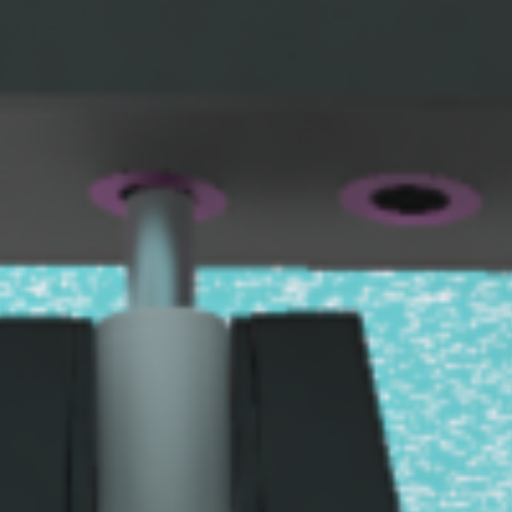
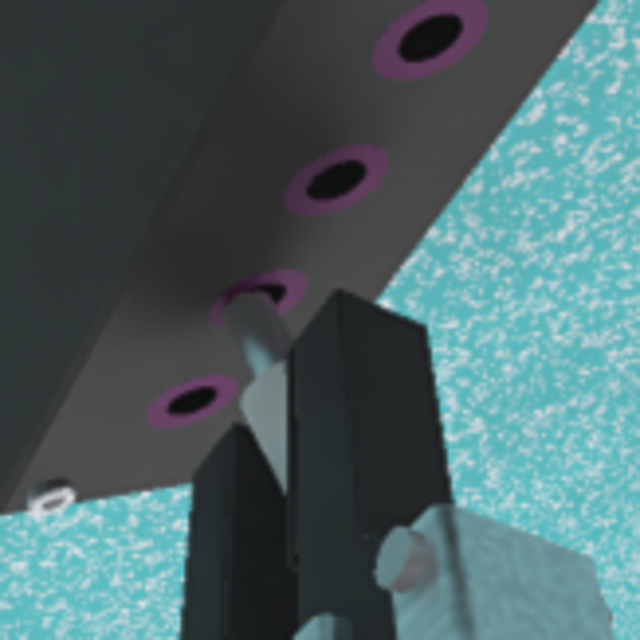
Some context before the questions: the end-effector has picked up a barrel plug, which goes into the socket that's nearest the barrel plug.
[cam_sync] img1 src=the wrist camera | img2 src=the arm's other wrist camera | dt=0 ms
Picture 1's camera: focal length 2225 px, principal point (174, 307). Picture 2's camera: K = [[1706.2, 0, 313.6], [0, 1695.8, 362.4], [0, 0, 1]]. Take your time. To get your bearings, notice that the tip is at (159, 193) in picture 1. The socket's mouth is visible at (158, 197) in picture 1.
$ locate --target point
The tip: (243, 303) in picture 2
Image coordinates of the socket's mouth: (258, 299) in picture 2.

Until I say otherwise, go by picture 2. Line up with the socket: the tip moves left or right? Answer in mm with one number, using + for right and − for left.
1.6

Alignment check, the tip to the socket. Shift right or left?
Right

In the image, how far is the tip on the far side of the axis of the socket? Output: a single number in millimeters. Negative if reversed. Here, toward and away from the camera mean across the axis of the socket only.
-1.8

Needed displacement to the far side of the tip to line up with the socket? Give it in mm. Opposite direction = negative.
1.8

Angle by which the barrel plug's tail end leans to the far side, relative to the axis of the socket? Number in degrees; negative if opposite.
-4.0

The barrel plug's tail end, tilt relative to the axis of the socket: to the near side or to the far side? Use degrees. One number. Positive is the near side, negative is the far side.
4.0
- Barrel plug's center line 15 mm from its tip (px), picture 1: (162, 378)
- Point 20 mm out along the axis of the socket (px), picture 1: (137, 442)
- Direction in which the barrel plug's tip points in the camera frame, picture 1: [-0.02, -0.95, 0.32]
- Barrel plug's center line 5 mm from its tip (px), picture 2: (263, 340)
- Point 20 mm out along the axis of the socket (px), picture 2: (332, 463)
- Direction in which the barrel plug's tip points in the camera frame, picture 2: [-0.42, -0.77, 0.48]
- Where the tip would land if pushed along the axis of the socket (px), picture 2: (241, 298)
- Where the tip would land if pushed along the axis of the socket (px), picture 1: (160, 186)
